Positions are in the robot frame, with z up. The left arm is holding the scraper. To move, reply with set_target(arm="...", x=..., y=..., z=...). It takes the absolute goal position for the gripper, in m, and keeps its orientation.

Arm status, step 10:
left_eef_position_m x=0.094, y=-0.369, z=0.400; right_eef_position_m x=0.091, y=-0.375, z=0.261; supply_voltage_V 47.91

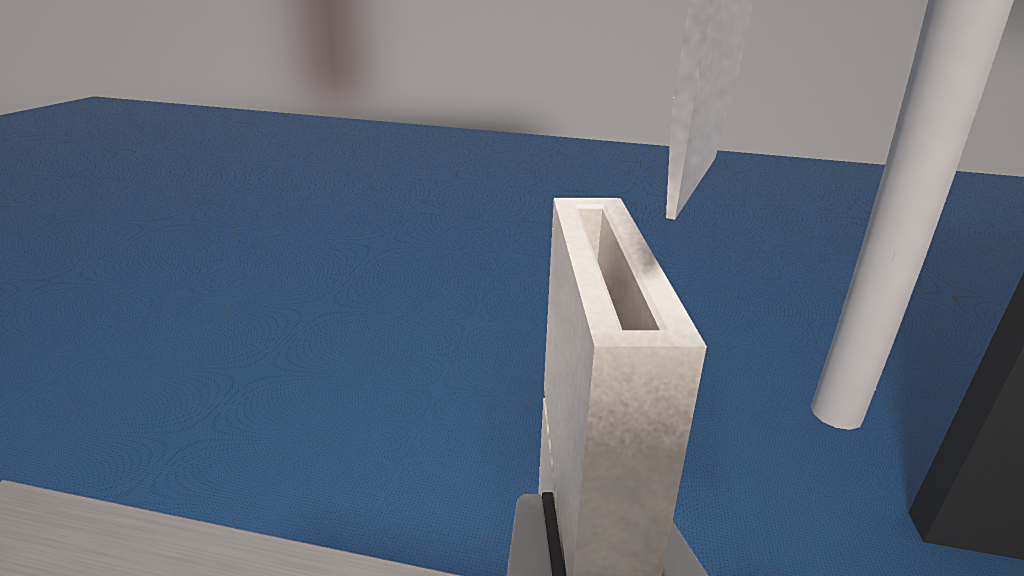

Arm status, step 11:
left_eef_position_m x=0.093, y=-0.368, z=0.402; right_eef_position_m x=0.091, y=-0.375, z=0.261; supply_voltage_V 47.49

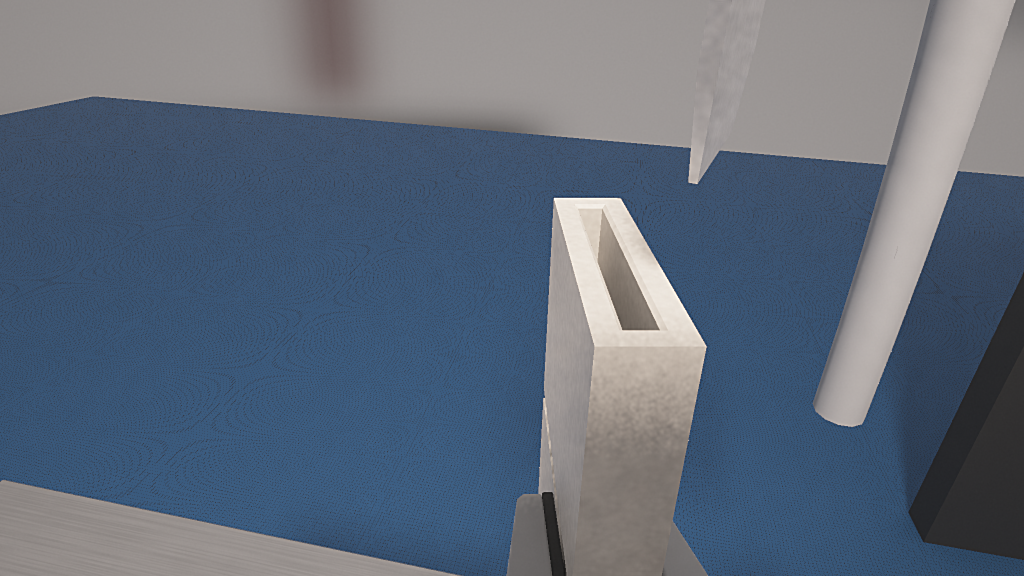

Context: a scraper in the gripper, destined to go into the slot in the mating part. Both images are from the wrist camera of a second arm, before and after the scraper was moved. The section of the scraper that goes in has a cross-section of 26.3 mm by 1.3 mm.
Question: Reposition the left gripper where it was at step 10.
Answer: set_target(arm="left", x=0.094, y=-0.369, z=0.400)

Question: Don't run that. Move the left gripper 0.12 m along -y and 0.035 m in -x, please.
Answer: set_target(arm="left", x=0.058, y=-0.488, z=0.402)
